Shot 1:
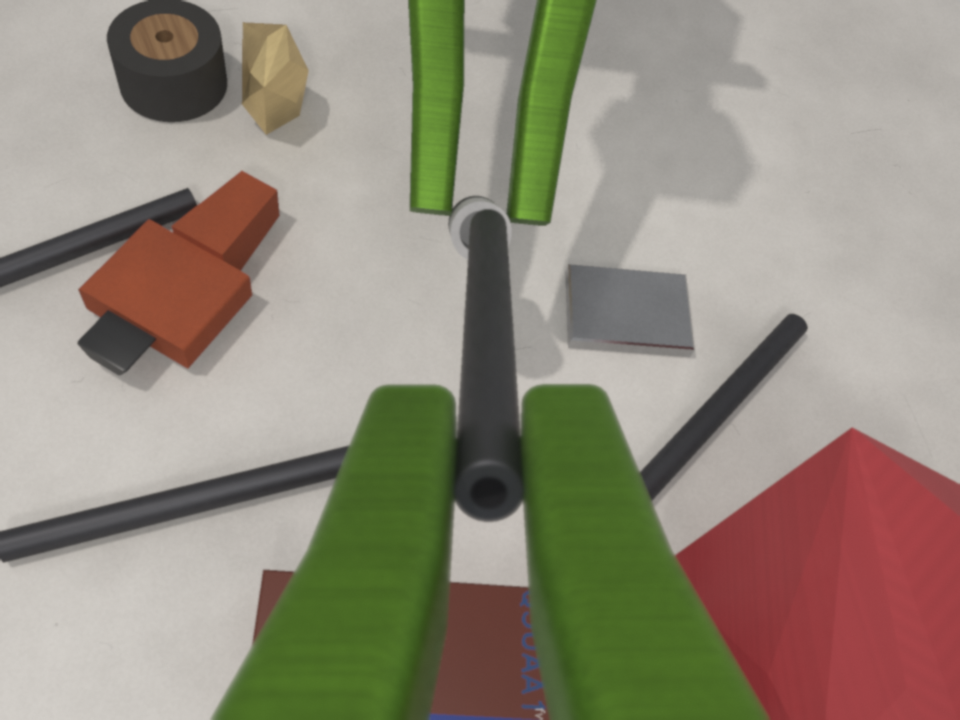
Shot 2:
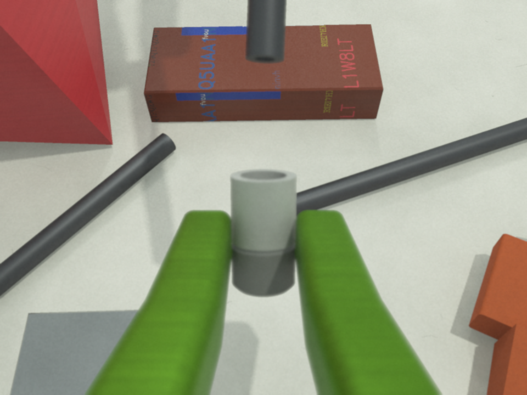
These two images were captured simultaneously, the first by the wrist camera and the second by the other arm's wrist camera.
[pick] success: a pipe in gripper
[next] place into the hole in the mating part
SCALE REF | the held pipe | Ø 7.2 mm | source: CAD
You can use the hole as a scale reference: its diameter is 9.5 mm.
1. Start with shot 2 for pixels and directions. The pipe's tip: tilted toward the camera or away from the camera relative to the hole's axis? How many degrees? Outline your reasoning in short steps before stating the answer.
If it were straight, the pipe would be seen about 91° from end-on
It's seen about 102° from end-on
Its back end leans 102 - 91 = 11° away from the camera, so its tip points toward the camera
Answer: 11° toward

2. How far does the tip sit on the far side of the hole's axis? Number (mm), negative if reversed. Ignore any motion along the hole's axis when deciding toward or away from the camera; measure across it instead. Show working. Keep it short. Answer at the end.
Tip at (264, 59), hole at (263, 175)
Gap along the axis ≈ 22.6 mm
Pushed straight in, it lands at (264, 178)
Its miss has a component of 3.2 px toward the camera
Scale that way ≈ 1.01 px/mm
Offset = 3.2 / 1.01 = 3.2 mm
Answer: -3.2

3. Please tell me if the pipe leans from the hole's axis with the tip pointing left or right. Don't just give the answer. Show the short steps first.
Tip at (264, 59)
10 mm back along its center line: (266, 4)
If it were straight, that would be at (264, 2)
The difference has a component of 2.2 px right
At about 5.46 px/mm, that's 2.2 / 5.46 = 0.4 mm
Its back end leans asin(0.4 / 10) = 2° that way, so its tip points left
Answer: left
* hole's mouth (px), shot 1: (481, 232)
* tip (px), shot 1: (488, 226)
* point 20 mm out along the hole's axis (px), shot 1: (486, 241)
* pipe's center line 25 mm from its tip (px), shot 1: (488, 266)
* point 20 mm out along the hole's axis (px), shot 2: (263, 73)
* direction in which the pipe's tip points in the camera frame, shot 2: [-0.04, 1.00, 0.05]
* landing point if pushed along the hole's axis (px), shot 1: (481, 217)

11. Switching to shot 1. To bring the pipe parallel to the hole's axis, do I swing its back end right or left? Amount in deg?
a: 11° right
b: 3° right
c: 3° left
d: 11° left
b

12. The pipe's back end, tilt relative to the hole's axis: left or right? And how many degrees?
3° left
